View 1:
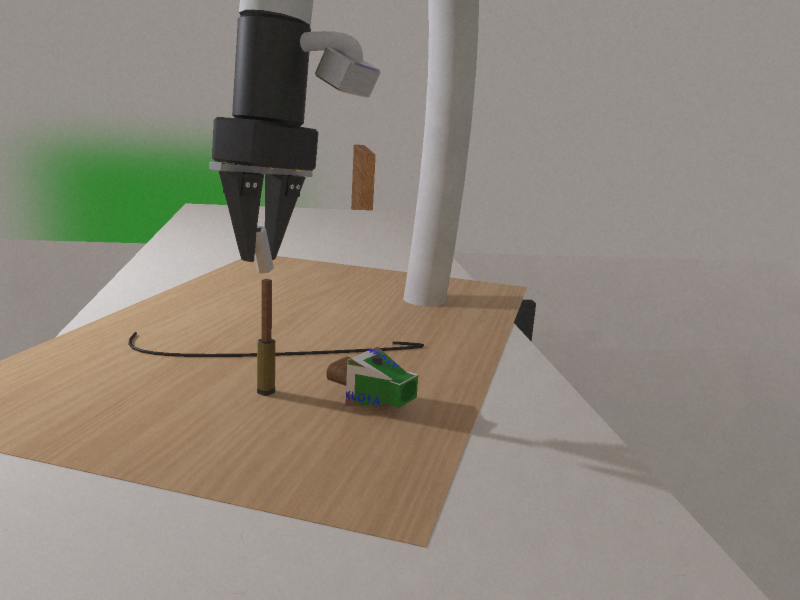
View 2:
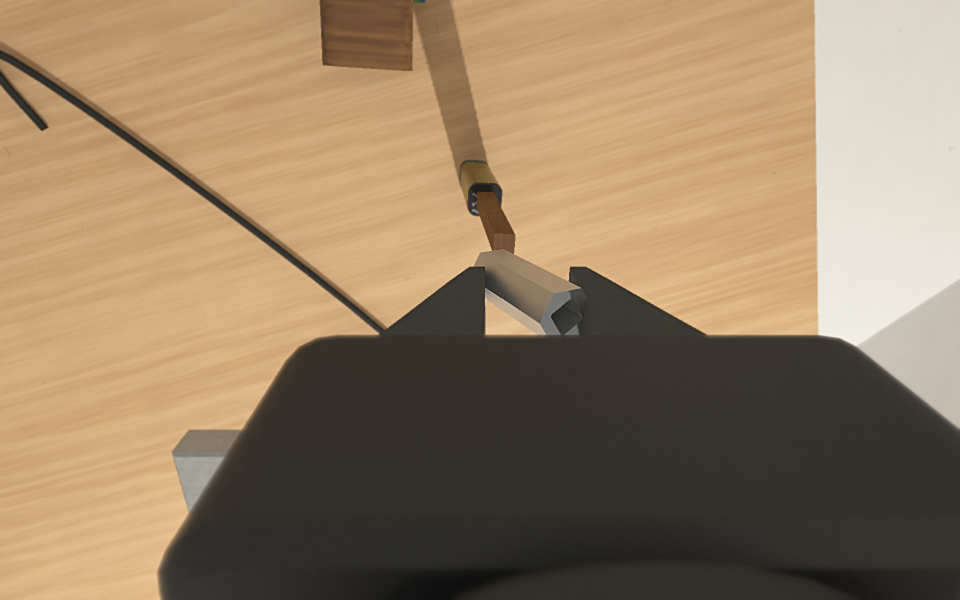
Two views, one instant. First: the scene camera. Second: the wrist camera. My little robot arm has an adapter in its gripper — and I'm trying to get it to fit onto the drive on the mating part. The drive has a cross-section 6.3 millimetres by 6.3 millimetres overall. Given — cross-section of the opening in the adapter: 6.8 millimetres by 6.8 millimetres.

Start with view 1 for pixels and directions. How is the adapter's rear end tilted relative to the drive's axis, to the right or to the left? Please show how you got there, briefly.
Leading end at (265, 269)
30 mm back along its center line: (258, 238)
If it were straight, that would be at (265, 233)
The difference has a component of 6.8 px to the left
At about 1.25 px/mm, that's 6.8 / 1.25 = 5.4 mm
Its rear end leans asin(5.4 / 30) = 10° that way, so its leading end points to the right
=> Left
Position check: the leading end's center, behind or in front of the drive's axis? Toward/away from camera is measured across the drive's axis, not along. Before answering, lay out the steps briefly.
View 1: leading end at (265, 269), drive at (266, 279)
View 2: leading end at (491, 272), drive at (504, 244)
Let g be the gap along the axis, d the offset away from view 1's camera, and s the offset to the right in view 1
s ≈ -1.4 mm
In view 1 it looks 8.9 mm out along the axis: 0.97 g + 0.26 d = 8.9
In view 2 it looks -6.4 mm across the axis (right is positive): -0.96 d - 0.3 s = -6.4
Solving: g = 7.3 mm, d = 7.1 mm
=> Behind
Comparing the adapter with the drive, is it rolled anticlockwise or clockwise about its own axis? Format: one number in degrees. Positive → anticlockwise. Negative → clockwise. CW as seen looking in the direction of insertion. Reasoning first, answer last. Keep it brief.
Across its leading end, its midline runs from (257, 269) to (273, 268)
Matched to the drive, that would run from (259, 267) to (271, 271)
So it's rolled about 34° anticlockwise
=> +34
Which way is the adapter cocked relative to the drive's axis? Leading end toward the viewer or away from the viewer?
Away
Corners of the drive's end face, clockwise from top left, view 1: (261, 279), (266, 278), (272, 280), (267, 281)
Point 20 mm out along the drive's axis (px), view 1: (267, 256)
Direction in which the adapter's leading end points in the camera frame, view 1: [0.07, 0.81, 0.58]
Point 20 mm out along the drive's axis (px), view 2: (514, 268)
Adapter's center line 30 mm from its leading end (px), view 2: (548, 306)
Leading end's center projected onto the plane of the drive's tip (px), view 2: (488, 263)
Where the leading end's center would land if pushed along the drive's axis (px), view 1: (265, 277)
